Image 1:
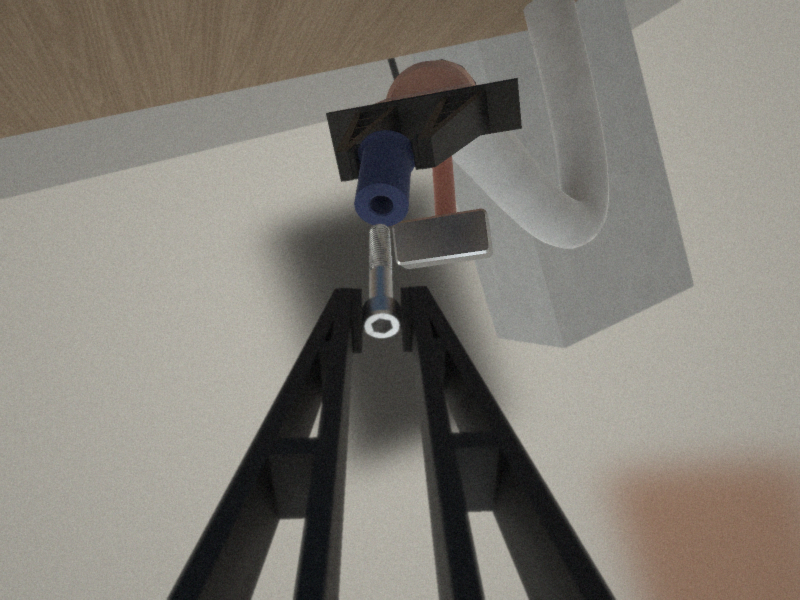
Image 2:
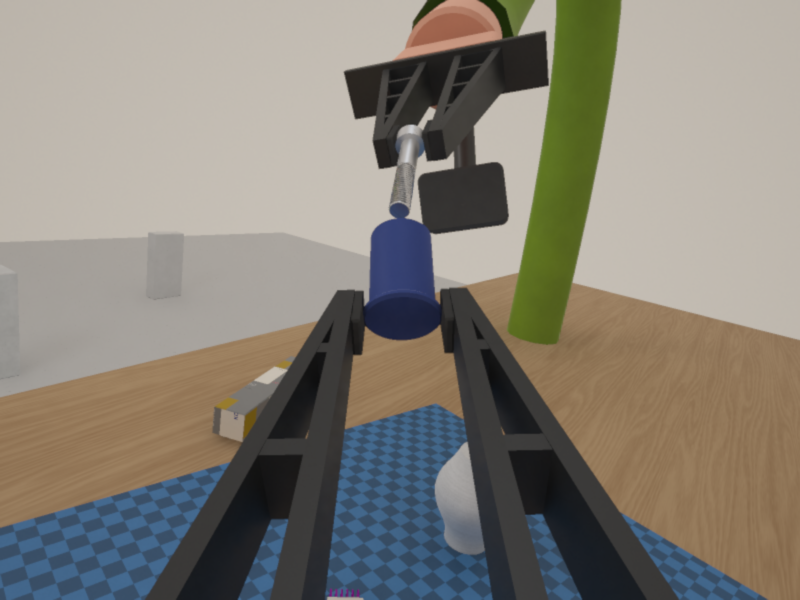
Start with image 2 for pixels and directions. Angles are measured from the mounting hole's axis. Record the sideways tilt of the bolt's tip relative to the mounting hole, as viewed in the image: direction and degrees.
Left, 7°

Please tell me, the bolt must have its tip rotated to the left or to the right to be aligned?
To the right.

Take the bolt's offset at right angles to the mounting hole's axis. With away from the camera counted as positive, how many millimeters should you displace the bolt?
2.0 mm

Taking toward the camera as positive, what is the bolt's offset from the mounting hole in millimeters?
2.0 mm

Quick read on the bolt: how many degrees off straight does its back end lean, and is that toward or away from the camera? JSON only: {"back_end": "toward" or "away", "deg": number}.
{"back_end": "away", "deg": 5}

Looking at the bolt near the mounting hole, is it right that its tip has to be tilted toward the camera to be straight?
No

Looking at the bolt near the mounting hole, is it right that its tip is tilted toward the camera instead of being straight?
Yes
